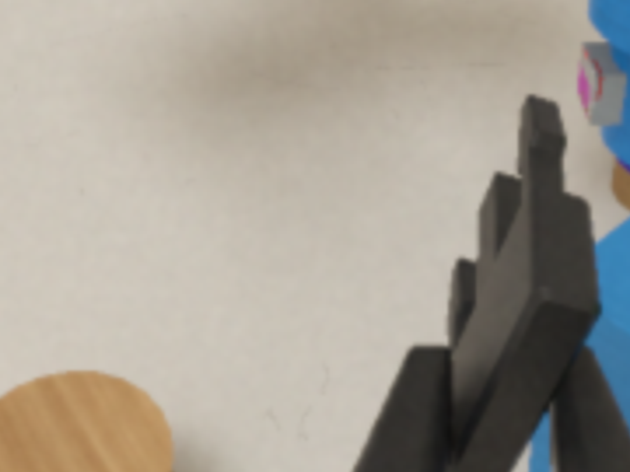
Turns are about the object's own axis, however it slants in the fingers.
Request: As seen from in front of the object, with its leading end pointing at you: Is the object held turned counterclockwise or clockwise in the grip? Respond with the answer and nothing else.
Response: counterclockwise
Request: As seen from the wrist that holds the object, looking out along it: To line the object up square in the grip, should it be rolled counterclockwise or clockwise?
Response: counterclockwise
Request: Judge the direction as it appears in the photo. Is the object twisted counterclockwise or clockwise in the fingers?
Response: clockwise
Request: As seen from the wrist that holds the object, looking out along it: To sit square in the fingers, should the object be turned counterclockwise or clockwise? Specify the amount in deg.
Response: counterclockwise, 20 degrees
